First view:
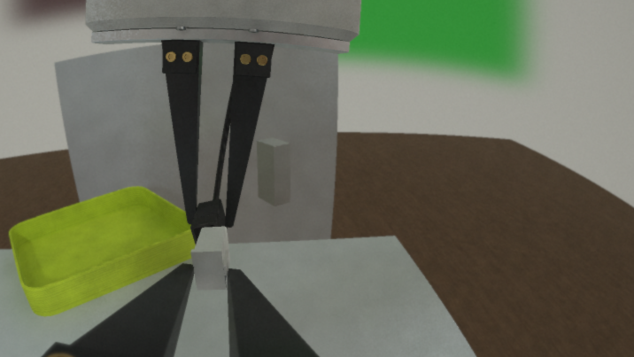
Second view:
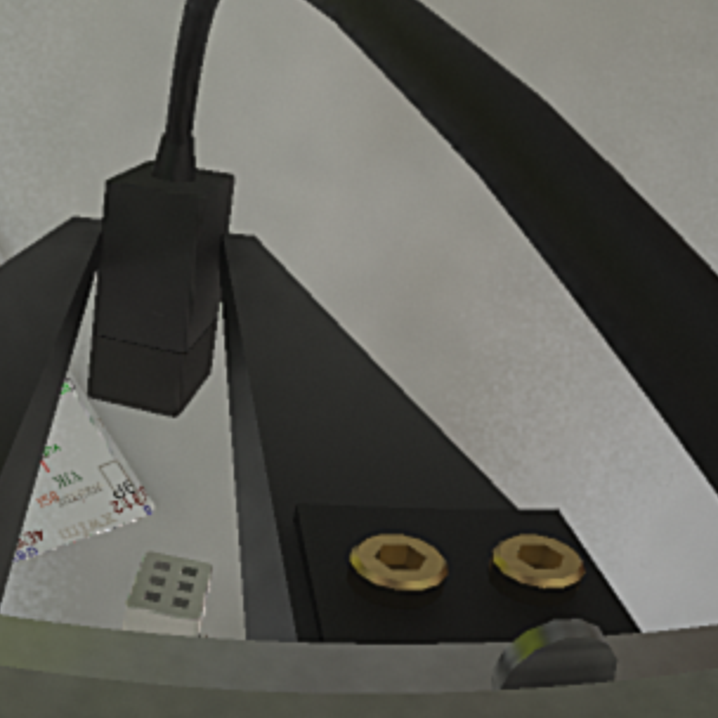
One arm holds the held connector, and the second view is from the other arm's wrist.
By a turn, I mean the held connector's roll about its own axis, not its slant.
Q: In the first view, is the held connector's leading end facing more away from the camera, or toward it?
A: away
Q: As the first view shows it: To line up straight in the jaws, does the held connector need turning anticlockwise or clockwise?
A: clockwise
